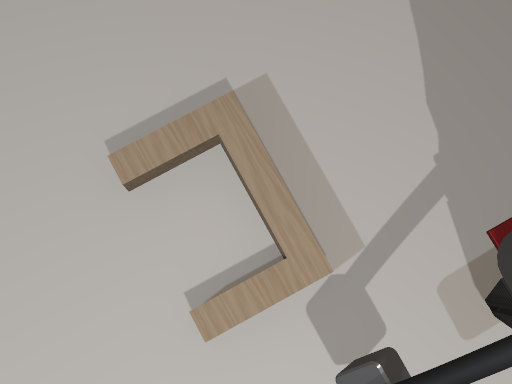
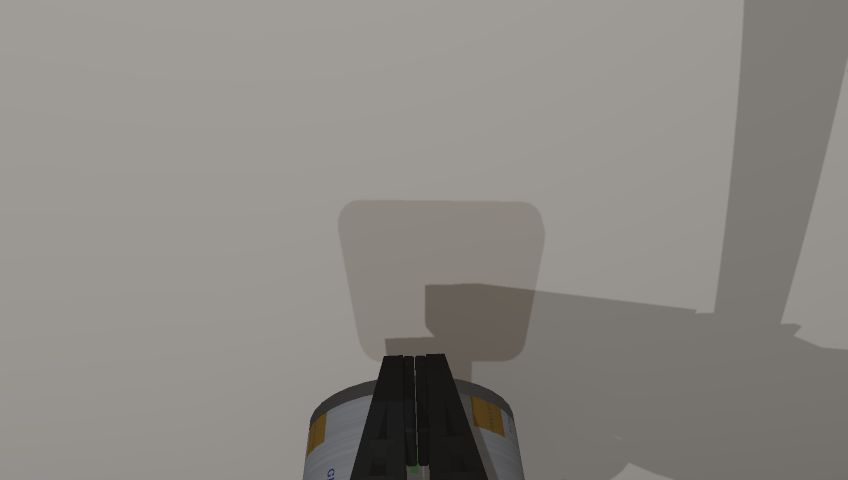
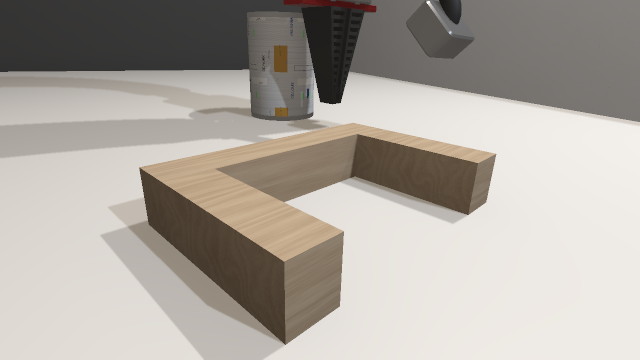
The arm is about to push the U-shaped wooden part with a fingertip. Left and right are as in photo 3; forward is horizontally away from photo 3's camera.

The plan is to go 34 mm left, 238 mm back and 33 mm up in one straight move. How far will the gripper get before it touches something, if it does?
All the way
